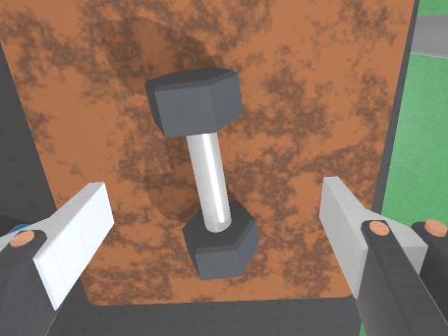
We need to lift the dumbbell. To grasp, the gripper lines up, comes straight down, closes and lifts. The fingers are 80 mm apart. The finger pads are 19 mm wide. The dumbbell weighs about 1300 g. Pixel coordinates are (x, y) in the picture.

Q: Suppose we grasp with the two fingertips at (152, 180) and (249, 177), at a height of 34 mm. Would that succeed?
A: No.
